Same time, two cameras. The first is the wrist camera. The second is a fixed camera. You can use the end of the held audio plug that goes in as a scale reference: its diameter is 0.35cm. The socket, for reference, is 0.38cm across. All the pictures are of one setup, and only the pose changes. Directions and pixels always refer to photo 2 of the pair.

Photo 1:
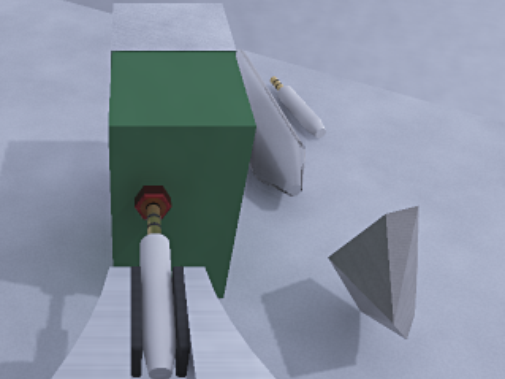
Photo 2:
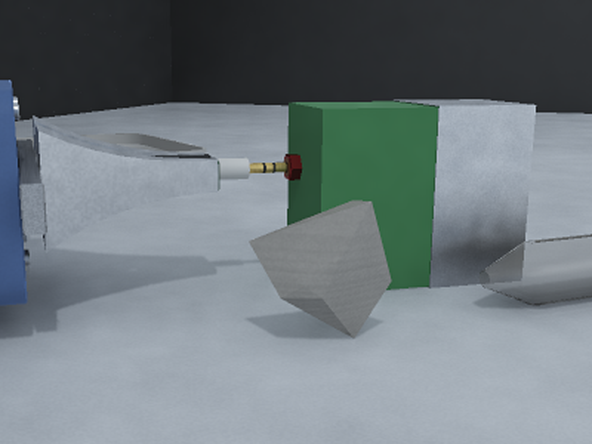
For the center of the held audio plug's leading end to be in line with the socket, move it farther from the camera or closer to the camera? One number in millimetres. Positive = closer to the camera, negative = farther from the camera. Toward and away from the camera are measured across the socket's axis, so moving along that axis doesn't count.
0
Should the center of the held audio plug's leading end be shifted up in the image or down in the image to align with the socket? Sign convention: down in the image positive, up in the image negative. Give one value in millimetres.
0
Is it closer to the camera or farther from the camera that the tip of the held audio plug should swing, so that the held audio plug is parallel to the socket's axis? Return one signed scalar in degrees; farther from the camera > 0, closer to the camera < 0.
0

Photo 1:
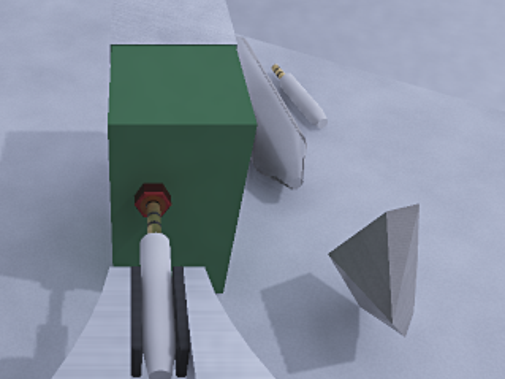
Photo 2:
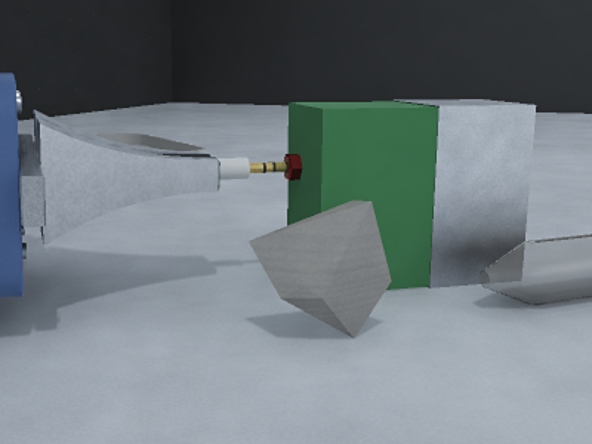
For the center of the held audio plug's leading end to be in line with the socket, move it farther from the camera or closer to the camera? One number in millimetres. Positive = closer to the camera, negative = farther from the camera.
0
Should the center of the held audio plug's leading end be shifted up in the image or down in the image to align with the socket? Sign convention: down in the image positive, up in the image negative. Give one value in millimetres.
0
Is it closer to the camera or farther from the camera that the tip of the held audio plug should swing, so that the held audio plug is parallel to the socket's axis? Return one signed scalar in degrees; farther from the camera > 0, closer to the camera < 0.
0

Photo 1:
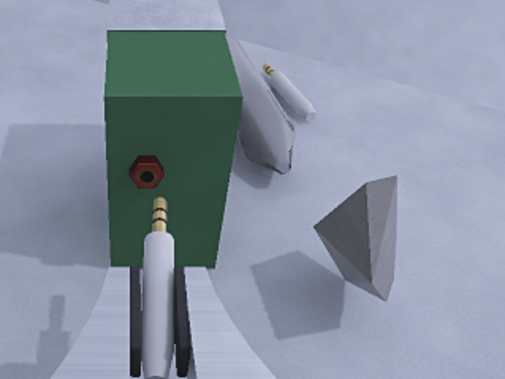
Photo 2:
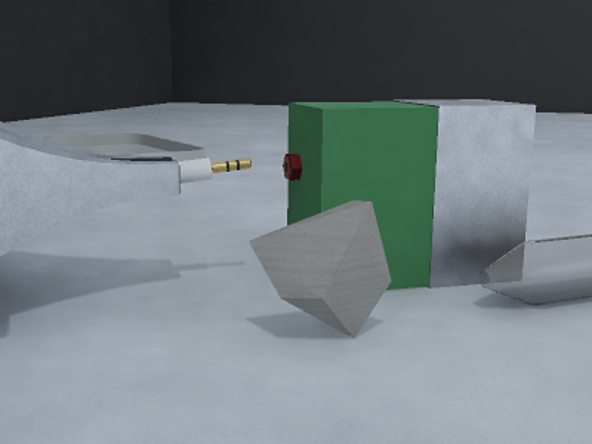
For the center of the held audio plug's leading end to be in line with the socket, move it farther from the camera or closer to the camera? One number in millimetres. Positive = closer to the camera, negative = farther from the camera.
-3
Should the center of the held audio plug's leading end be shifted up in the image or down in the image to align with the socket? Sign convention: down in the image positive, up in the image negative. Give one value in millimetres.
+2
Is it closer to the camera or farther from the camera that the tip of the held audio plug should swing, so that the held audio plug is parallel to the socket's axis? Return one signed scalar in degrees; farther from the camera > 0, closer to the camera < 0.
+3

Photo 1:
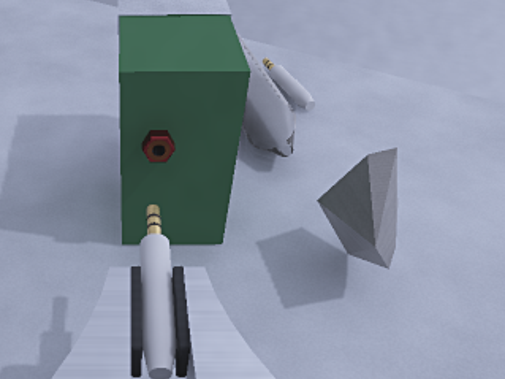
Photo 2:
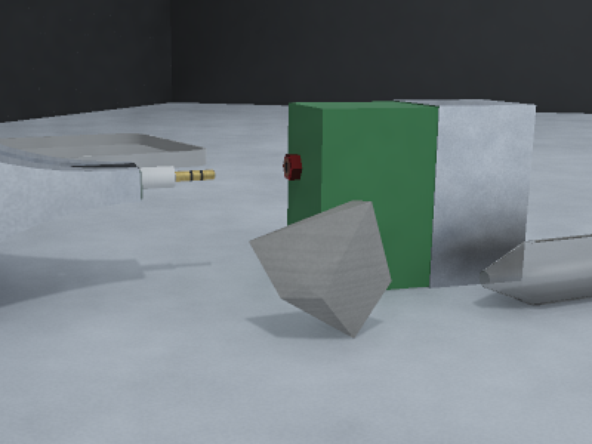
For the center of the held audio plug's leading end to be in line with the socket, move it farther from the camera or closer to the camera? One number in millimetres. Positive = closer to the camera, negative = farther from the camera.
+3
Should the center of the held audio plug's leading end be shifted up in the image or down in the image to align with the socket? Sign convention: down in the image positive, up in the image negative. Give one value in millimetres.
-2
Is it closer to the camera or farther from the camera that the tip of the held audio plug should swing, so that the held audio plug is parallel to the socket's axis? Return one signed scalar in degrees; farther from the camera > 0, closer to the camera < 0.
+1

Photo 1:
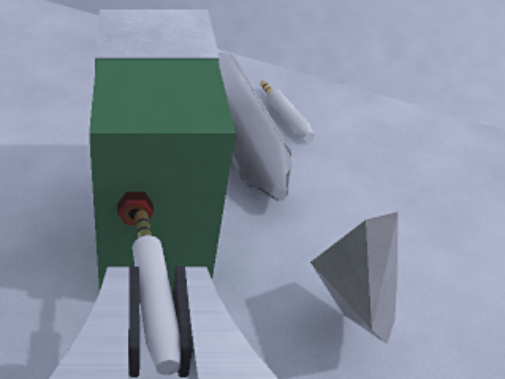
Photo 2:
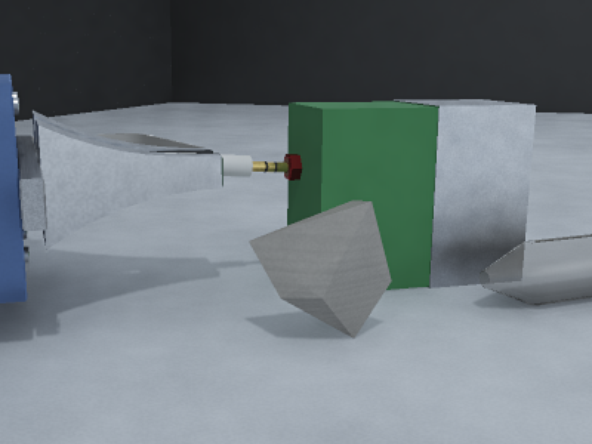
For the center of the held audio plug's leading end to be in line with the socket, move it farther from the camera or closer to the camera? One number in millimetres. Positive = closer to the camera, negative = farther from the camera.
-1
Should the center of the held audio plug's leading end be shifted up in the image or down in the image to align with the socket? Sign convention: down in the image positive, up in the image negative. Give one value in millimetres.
0
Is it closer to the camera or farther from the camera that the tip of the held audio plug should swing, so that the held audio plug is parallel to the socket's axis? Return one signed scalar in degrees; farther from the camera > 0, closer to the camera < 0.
-6

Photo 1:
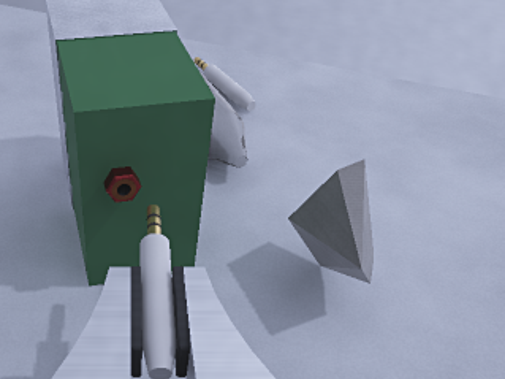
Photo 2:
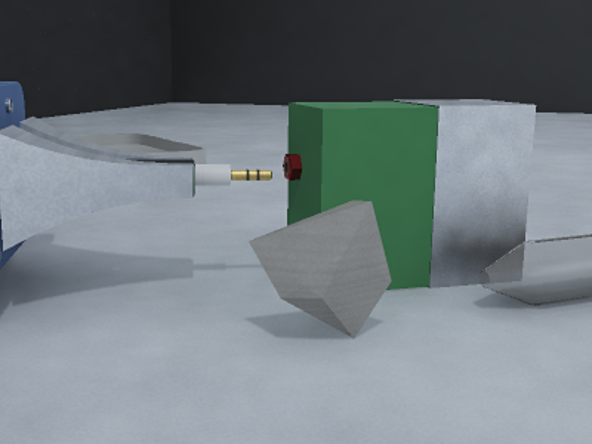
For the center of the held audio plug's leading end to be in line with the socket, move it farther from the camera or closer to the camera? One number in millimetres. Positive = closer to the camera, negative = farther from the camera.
-6
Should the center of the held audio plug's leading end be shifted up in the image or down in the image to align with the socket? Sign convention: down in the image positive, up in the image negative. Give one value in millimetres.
-2
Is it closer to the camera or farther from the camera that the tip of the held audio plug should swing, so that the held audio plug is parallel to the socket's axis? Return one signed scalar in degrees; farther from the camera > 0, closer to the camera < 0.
+11
